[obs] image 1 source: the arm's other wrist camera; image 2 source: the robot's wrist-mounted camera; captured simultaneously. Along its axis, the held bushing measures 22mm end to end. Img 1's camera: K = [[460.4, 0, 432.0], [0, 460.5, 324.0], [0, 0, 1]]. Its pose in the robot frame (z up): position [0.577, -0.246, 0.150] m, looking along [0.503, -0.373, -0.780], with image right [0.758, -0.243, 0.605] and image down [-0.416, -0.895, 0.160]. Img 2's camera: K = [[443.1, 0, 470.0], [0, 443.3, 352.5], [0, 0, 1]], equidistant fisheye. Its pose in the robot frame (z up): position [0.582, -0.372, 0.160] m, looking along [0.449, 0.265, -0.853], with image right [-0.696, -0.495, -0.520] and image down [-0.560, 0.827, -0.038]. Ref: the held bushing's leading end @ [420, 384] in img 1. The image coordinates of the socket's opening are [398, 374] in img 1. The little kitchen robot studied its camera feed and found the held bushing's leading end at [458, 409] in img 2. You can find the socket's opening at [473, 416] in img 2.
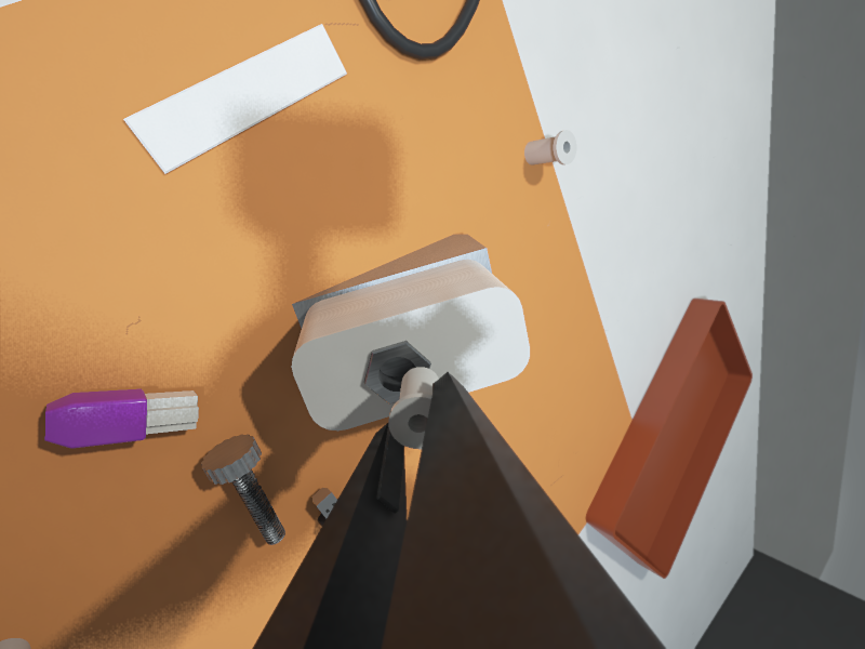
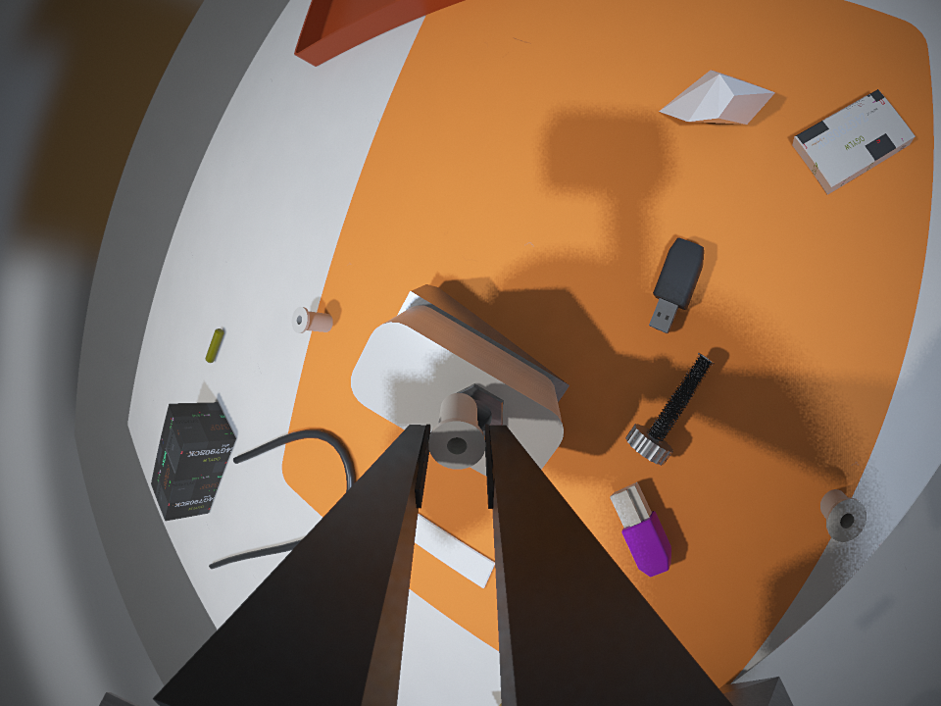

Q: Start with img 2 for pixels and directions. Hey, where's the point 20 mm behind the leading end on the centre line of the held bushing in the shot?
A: [457, 441]

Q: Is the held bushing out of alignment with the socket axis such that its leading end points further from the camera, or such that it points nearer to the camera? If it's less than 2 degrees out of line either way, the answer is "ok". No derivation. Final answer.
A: nearer

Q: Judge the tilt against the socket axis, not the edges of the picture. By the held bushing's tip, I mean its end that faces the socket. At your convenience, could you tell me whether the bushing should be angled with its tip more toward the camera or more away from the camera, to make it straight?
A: Away

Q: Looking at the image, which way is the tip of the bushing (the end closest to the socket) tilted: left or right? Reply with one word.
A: left

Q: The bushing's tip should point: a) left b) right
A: b

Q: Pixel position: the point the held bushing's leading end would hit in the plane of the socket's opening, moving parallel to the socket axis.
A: [461, 402]

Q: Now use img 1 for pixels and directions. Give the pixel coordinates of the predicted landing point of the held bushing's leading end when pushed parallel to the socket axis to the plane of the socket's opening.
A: [418, 375]

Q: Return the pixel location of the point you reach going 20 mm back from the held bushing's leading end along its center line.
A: [419, 418]

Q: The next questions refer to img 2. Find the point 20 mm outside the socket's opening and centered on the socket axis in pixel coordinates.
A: [466, 441]

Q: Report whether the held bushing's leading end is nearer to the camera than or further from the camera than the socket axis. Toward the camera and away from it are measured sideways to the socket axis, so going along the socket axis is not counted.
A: nearer

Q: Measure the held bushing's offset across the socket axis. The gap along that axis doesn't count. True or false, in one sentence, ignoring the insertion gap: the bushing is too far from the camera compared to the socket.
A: False, it is not too far from the camera.

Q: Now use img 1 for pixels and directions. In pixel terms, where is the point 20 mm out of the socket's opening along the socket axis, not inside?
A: [404, 405]

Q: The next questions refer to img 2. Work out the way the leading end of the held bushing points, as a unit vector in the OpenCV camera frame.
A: [0.00, -0.35, 0.94]
